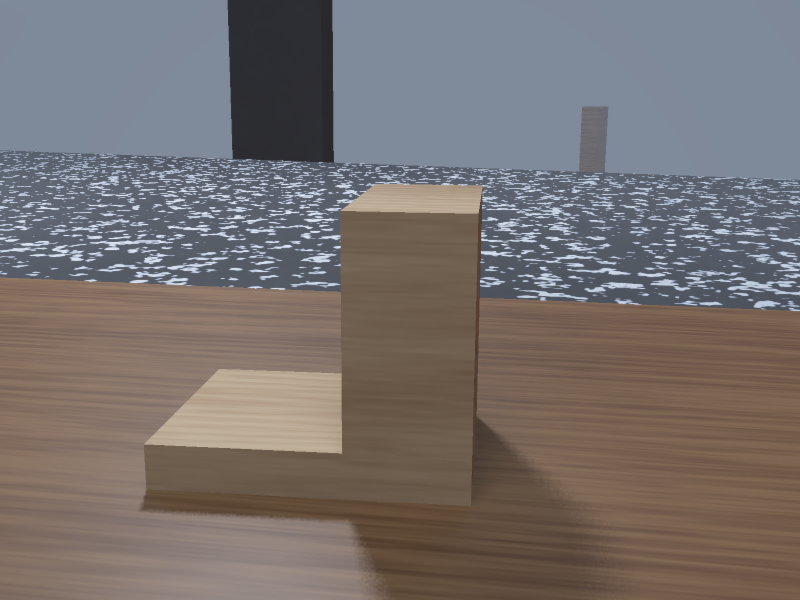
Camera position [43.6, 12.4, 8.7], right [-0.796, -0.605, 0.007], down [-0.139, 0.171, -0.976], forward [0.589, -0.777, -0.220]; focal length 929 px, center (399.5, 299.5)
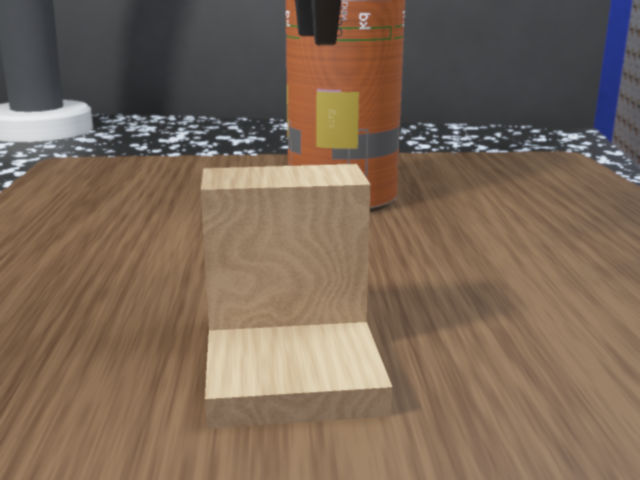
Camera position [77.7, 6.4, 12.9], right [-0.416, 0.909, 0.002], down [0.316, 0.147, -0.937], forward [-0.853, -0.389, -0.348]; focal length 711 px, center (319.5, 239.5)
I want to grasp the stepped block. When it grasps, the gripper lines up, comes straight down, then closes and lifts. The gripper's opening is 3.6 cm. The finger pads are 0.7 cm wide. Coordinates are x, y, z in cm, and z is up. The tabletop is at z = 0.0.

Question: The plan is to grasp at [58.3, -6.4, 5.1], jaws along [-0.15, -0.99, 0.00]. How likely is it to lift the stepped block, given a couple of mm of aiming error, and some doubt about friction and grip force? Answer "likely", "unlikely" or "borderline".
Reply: unlikely
